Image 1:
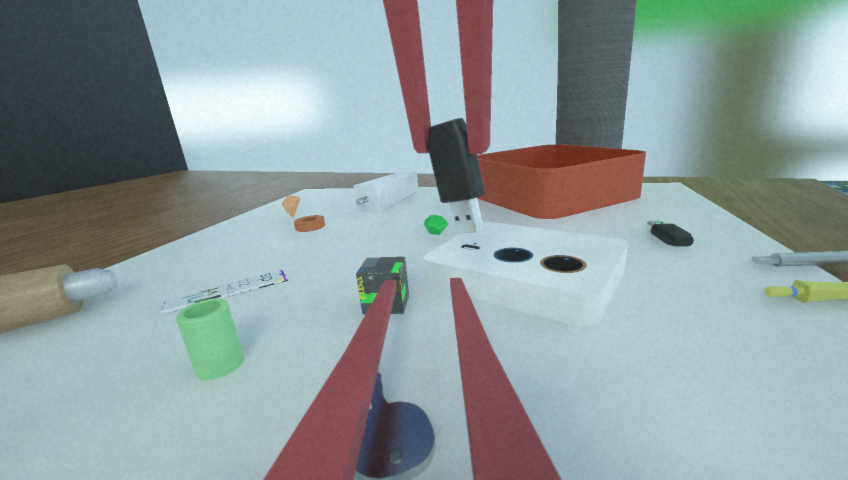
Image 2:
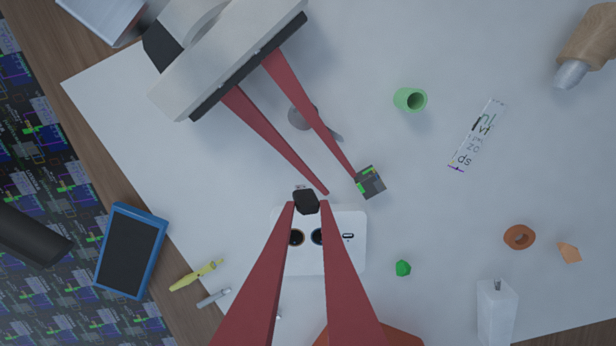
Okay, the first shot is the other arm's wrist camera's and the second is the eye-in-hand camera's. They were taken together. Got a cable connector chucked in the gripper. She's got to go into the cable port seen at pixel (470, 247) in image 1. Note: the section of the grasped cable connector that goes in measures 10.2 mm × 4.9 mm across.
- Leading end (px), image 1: (469, 231)
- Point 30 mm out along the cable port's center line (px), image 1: (468, 196)
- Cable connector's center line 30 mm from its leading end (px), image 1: (449, 142)
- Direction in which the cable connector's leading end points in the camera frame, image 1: [0.24, 0.95, 0.21]
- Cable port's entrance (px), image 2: (348, 235)
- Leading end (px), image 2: (300, 187)
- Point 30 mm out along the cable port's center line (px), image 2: (352, 256)
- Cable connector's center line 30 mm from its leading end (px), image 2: (308, 205)
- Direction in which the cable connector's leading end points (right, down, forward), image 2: [-0.19, -0.34, 0.92]
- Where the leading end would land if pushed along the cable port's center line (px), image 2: (302, 170)
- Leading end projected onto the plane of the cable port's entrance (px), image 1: (473, 326)
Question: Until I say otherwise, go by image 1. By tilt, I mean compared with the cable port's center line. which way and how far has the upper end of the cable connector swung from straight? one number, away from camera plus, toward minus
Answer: +6°
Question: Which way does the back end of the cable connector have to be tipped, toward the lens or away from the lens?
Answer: Toward the lens
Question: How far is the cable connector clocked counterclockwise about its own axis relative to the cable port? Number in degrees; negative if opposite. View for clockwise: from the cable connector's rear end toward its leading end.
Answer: 0
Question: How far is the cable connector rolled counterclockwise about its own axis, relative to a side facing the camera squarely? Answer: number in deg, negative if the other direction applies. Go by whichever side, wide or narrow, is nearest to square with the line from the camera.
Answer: -33
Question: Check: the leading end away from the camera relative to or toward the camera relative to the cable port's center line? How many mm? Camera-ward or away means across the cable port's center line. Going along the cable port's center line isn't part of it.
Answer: Toward, 80.1 mm
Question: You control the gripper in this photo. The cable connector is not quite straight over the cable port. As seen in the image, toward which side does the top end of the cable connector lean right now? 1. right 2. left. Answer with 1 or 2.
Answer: 2
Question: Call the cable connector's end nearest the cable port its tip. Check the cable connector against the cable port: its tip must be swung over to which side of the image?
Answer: Left
